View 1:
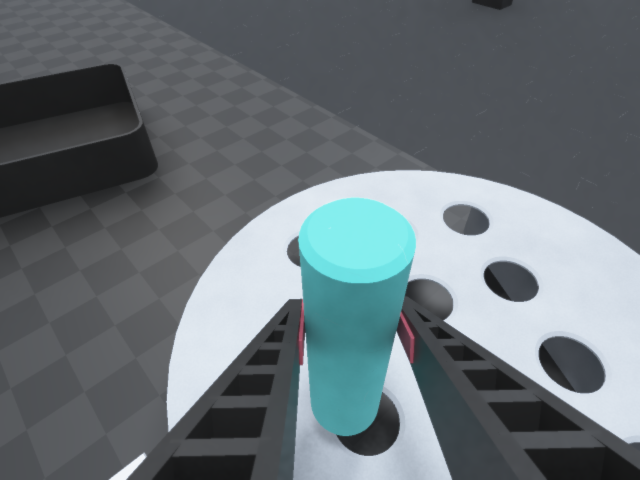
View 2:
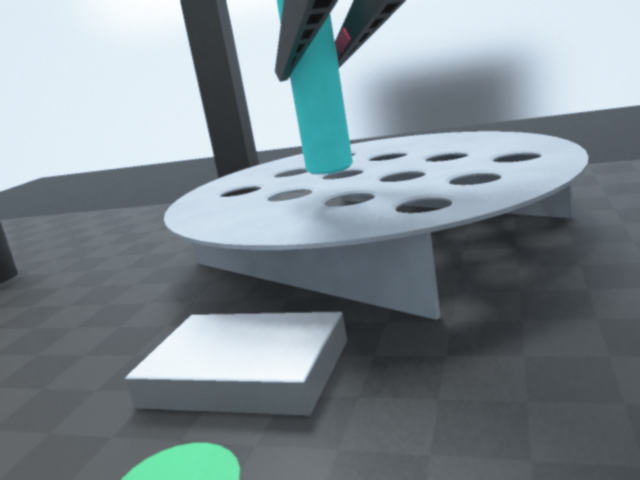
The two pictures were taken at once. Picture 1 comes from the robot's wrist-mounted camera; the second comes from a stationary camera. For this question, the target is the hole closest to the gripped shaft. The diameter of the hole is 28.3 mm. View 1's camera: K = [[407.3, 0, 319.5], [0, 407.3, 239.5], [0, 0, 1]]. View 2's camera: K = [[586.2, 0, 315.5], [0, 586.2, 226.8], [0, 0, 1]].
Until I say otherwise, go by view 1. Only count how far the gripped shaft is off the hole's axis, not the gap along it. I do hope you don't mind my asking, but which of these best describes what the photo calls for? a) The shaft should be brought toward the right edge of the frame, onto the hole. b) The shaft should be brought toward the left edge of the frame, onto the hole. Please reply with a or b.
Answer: a
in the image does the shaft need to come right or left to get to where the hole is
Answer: right
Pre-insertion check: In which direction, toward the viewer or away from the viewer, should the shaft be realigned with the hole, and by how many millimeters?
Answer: Away from the viewer, 2.6 mm
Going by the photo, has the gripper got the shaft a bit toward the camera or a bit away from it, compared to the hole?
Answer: A bit toward the camera, 2.6 mm.
